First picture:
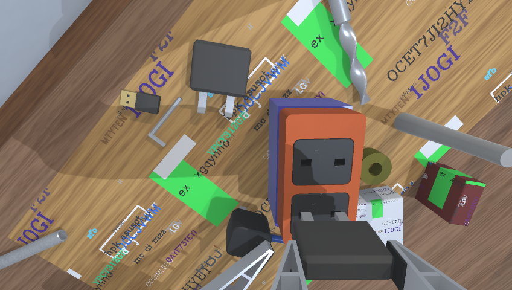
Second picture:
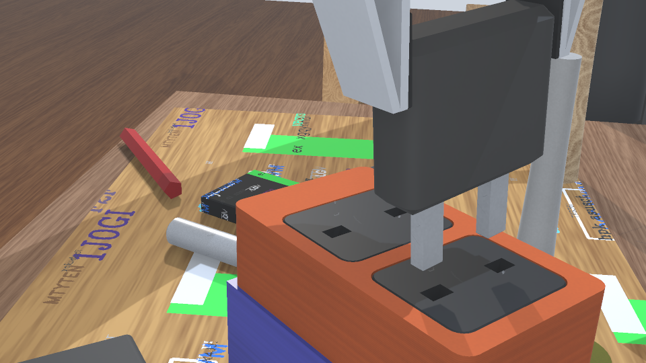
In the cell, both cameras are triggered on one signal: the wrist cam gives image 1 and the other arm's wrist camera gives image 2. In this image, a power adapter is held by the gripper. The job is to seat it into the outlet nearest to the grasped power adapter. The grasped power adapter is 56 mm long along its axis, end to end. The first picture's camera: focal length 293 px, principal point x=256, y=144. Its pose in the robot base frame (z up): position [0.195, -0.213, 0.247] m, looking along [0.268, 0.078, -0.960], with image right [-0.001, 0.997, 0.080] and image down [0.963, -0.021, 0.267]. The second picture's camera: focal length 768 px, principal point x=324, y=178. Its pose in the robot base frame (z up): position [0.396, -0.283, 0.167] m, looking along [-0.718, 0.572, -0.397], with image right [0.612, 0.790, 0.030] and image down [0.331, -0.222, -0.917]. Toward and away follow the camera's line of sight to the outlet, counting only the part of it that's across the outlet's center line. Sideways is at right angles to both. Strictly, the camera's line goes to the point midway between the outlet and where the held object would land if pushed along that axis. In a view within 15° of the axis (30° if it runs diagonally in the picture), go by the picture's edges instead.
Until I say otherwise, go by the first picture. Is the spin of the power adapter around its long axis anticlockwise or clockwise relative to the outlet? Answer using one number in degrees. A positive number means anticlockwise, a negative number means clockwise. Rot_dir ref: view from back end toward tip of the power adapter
0

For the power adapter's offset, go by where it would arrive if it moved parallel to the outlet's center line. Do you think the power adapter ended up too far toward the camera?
Yes

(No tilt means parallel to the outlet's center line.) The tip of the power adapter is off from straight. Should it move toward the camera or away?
toward

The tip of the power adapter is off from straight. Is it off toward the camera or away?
away

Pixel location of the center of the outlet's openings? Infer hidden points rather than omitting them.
x=319, y=214

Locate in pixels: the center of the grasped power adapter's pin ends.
x=322, y=214

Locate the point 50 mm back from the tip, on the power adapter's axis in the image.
x=345, y=263

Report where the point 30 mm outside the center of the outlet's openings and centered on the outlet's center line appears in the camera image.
x=334, y=240

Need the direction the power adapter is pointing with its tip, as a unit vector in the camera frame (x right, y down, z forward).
[0.00, -0.25, 0.97]

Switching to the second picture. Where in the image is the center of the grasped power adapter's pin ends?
x=459, y=248

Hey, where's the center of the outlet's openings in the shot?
x=469, y=278

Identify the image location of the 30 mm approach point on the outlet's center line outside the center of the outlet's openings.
x=483, y=162

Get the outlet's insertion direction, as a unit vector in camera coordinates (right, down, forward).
[-0.03, 0.92, 0.40]

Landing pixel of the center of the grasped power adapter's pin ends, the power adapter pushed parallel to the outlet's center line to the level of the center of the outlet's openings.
x=456, y=272

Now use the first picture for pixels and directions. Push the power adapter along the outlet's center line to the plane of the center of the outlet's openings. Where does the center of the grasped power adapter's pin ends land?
x=319, y=209
